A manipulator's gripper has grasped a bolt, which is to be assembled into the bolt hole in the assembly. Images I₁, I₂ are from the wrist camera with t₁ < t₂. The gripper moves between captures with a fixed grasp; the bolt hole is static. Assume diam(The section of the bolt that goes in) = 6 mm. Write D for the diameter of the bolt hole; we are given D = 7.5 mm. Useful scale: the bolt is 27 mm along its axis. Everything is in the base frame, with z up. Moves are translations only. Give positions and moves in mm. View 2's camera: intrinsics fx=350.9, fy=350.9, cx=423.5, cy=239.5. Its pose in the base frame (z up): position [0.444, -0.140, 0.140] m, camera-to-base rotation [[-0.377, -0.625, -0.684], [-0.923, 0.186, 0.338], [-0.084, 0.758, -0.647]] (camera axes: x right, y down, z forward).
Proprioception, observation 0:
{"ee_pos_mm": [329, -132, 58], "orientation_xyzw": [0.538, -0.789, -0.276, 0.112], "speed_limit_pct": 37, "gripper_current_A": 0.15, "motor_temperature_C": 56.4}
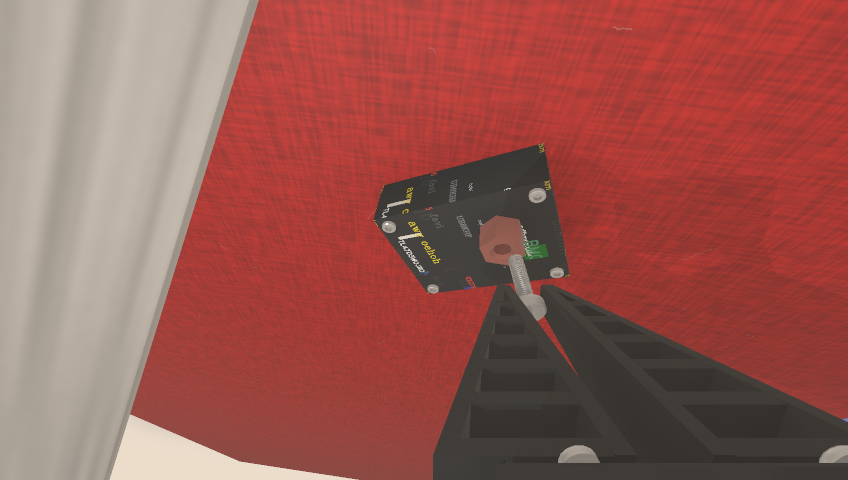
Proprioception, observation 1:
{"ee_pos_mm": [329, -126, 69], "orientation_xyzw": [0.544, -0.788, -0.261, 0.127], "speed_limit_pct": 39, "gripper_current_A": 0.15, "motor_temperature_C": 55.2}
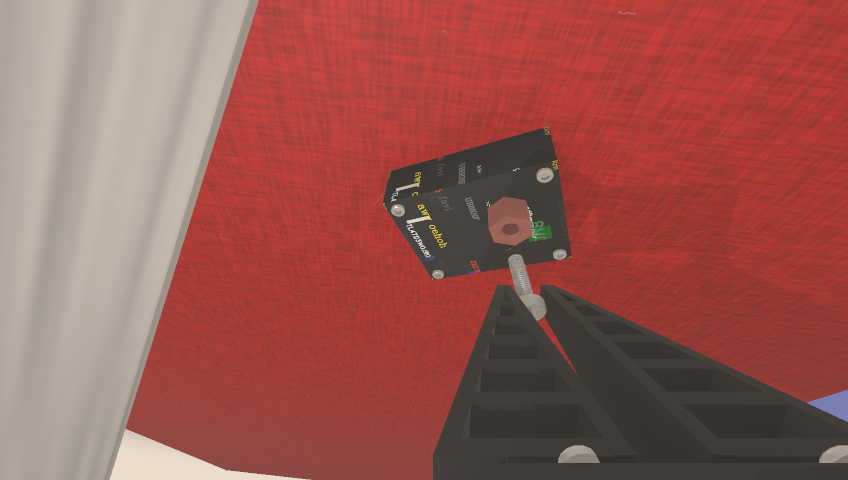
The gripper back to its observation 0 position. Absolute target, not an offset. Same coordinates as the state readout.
[329, -132, 58]
